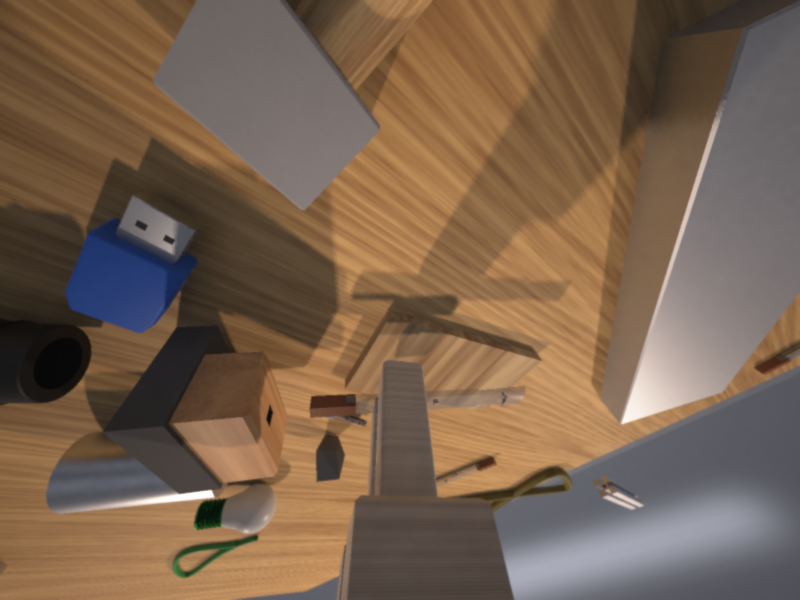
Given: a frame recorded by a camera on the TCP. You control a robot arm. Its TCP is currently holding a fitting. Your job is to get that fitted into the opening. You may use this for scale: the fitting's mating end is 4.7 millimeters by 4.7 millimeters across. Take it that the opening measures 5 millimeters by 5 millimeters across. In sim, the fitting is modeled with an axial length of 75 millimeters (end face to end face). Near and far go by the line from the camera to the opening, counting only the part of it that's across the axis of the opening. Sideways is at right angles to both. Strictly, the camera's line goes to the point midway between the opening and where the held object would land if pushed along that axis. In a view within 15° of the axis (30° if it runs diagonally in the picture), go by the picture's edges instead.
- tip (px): (310, 406)
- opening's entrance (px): (269, 415)
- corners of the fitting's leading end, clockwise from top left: (311, 395), (311, 405), (310, 418), (309, 408)
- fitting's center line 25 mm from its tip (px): (388, 402)
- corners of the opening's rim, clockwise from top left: (269, 403), (273, 412), (269, 427), (265, 419)
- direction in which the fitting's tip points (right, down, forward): [-0.98, -0.02, -0.20]
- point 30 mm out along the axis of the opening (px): (367, 406)
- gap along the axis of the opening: 12.1 mm
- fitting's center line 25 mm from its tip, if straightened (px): (388, 400)
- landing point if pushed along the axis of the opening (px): (270, 410)
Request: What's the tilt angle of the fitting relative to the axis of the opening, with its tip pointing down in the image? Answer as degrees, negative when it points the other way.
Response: -2
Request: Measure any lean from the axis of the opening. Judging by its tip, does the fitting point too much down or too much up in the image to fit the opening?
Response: up
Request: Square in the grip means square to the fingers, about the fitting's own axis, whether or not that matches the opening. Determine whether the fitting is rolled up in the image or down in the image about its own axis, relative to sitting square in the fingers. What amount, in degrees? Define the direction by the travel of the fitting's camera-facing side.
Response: Can't tell exactly from this view: somewhere between 10° up and 20° down. I'd look again from closer, or from another side.
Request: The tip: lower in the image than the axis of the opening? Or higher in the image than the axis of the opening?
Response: higher
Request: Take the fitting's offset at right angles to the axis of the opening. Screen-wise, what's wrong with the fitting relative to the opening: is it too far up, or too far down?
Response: It's too far up on the screen.
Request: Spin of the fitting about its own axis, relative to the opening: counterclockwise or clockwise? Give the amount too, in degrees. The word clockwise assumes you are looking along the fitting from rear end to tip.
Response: Hard to tell from this view: somewhere between 9° clockwise and 21° counterclockwise. A closer look or another angle would help.
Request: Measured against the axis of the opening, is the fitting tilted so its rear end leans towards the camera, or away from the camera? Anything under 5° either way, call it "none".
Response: none
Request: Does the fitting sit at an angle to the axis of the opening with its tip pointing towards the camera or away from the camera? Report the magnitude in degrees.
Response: 3° towards
